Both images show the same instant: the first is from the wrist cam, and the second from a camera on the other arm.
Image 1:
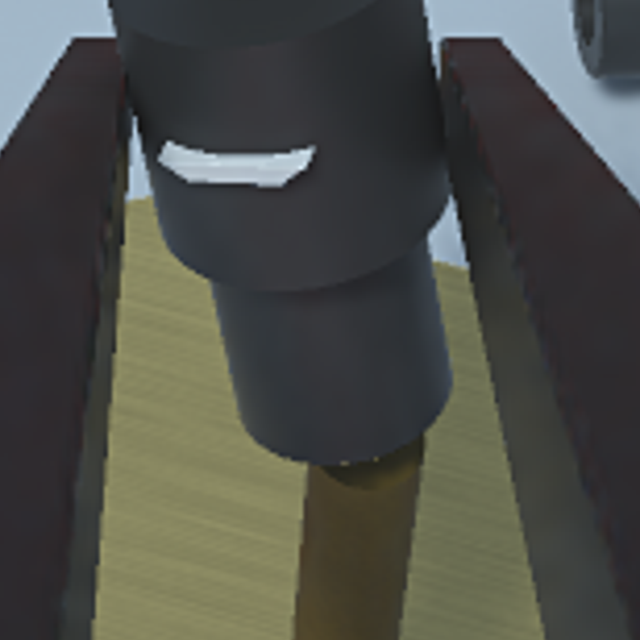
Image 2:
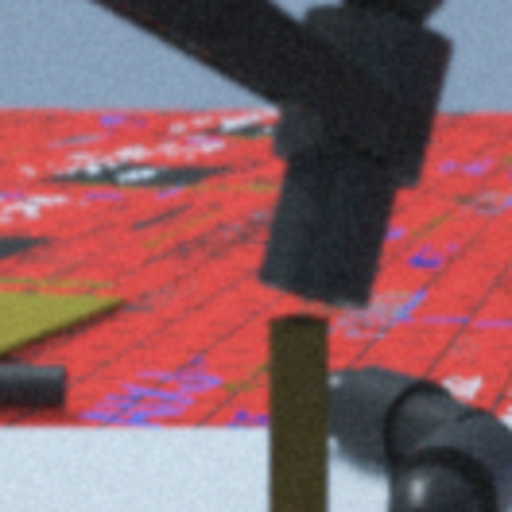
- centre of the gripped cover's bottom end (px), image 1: (345, 393)
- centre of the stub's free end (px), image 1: (367, 438)
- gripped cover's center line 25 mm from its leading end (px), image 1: (280, 68)
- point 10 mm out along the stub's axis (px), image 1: (377, 348)
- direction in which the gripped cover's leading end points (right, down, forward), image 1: [0.18, 0.88, 0.43]
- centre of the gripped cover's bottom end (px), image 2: (311, 296)
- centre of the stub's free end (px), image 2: (299, 319)
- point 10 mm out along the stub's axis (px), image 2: (299, 235)
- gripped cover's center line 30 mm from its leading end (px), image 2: (373, 52)
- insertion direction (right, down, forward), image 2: [0.01, 0.98, 0.20]
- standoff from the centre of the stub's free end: 2.4 mm
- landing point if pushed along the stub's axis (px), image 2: (311, 316)
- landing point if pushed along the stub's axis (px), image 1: (343, 414)

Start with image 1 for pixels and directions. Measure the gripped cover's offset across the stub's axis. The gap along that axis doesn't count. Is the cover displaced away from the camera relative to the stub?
Yes

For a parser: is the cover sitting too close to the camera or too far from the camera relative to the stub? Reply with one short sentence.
It is too far from the camera.

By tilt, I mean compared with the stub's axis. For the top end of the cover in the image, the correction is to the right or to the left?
right

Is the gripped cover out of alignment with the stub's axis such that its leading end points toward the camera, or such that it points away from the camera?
toward

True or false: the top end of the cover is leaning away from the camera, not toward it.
True

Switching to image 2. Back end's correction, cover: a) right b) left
b

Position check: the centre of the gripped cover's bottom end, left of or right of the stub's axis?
right
